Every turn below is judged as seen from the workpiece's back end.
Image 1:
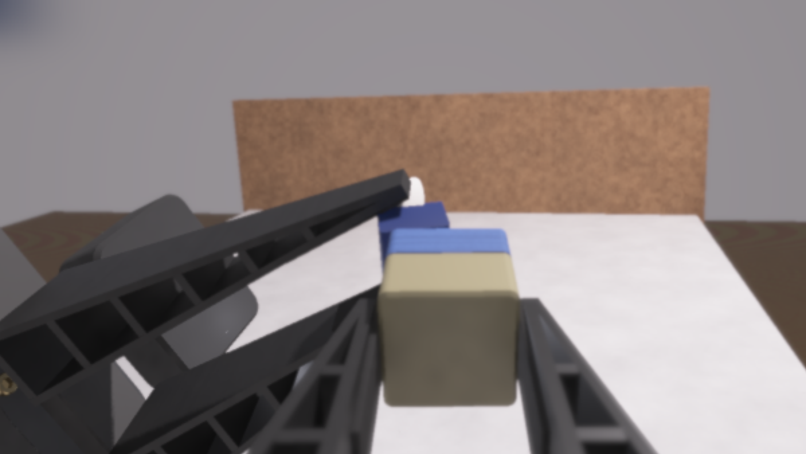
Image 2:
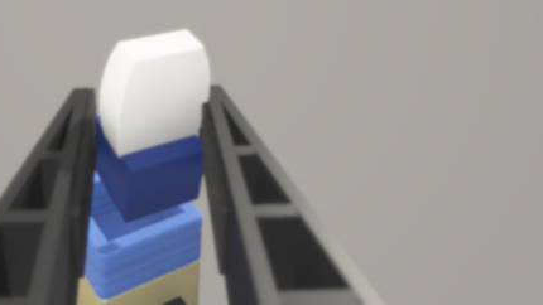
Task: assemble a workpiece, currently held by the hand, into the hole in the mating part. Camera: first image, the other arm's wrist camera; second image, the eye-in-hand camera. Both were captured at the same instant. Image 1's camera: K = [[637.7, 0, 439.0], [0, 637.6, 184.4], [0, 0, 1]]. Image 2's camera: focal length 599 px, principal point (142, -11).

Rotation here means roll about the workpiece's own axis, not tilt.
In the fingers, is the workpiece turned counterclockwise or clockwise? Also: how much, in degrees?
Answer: counterclockwise, 26 degrees
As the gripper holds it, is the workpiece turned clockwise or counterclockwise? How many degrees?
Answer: counterclockwise, 26 degrees
